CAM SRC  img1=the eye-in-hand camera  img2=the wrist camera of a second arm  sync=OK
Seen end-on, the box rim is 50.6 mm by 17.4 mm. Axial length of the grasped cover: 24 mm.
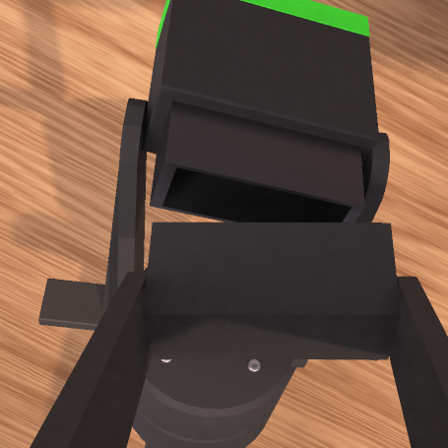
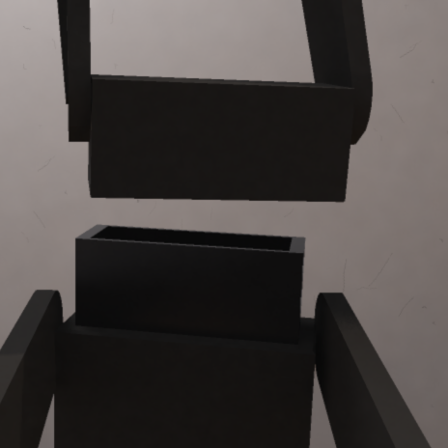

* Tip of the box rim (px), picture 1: (257, 206)
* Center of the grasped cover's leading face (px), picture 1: (271, 247)
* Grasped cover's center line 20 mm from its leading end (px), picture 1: (271, 321)
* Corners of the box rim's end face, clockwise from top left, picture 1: (164, 161), (365, 207), (338, 245), (149, 206)
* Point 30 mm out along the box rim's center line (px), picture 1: (254, 310)
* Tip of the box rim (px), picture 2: (192, 237)
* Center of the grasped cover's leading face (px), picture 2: (211, 190)
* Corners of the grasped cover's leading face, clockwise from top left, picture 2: (87, 180), (314, 184), (345, 202), (90, 198)
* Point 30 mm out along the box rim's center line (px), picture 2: (197, 105)
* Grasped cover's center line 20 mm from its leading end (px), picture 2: (216, 100)
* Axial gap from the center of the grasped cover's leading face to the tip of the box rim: 1.12 cm
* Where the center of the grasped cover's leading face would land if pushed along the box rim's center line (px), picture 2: (209, 239)
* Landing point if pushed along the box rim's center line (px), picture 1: (271, 211)
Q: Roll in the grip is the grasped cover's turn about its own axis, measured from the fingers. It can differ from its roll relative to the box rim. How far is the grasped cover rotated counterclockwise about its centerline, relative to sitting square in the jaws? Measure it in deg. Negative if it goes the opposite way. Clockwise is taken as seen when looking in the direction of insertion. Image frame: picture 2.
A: 0
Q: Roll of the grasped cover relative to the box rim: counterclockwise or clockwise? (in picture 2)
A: Counterclockwise
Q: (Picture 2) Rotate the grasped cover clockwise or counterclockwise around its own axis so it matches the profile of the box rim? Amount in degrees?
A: Clockwise, 18°
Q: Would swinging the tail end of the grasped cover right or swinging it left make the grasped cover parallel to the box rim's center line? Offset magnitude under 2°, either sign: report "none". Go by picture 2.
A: none
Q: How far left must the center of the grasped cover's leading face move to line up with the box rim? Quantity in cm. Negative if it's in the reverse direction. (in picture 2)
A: 0.39
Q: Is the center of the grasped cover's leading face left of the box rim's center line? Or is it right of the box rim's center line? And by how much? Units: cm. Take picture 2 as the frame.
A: Right, 0.39 cm
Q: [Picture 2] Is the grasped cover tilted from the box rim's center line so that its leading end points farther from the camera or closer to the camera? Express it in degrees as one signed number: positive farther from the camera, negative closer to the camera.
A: 2
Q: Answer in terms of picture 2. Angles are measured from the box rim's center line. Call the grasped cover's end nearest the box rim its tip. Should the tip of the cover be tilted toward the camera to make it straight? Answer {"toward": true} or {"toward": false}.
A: {"toward": true}
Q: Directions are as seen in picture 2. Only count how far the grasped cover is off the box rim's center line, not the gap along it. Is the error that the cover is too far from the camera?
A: No
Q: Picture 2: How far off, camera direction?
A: 1.2 mm too close to the camera.
